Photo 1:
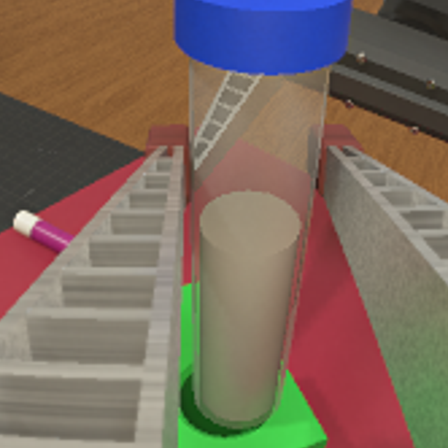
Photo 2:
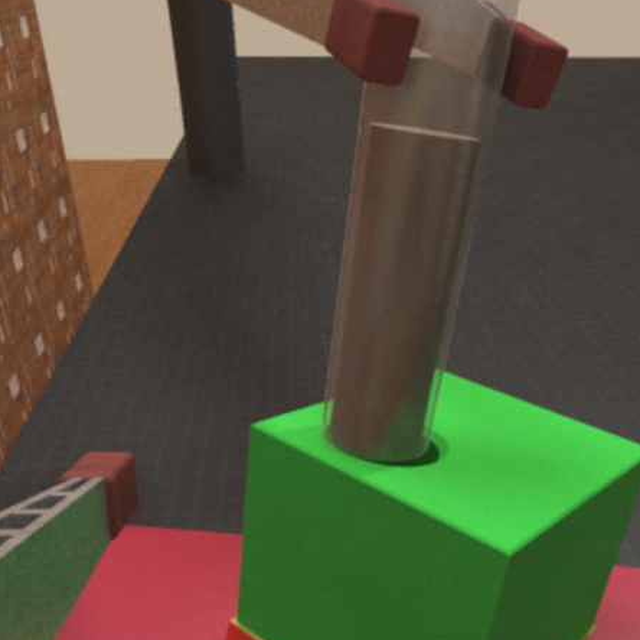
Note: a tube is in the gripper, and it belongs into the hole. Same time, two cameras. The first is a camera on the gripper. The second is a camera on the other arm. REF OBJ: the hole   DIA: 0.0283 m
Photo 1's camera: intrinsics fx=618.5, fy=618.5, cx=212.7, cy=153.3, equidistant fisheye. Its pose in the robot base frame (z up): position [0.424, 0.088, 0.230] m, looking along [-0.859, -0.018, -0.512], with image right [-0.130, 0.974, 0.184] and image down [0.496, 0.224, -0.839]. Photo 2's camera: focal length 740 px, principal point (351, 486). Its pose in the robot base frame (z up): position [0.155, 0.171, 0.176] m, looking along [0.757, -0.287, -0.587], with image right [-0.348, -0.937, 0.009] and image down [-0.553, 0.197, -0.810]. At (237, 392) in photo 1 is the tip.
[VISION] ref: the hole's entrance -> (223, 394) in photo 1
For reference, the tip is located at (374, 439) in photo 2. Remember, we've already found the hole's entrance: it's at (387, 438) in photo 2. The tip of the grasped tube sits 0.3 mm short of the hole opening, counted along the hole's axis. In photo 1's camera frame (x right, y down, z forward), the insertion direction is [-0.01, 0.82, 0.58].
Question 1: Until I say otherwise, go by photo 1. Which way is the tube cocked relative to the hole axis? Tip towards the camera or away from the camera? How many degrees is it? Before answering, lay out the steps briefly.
Tip at (237, 392)
50 mm back along its center line: (245, 285)
If it were straight, that would be at (245, 287)
The difference has a component of 1.7 px away from the camera
At about 2.87 px/mm, that's 1.7 / 2.87 = 0.6 mm
Its back end leans asin(0.6 / 50) = 1° that way, so its tip points towards the camera
Answer: Towards, 1 degree

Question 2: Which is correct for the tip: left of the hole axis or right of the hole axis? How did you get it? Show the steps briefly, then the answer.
Tip at (237, 392), hole at (223, 394)
Gap along the axis ≈ 0.3 mm
Pushed straight in, it lands at (237, 393)
Its miss has a component of 13.8 px right
Scale that way ≈ 3.2 px/mm
Offset = 13.8 / 3.2 = 4.3 mm
Answer: Right
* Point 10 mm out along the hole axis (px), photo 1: (224, 377)
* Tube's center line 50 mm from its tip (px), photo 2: (407, 237)
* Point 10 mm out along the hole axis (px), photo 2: (393, 402)
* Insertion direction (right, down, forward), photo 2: [-0.13, 0.88, 0.46]
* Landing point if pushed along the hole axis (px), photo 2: (374, 441)
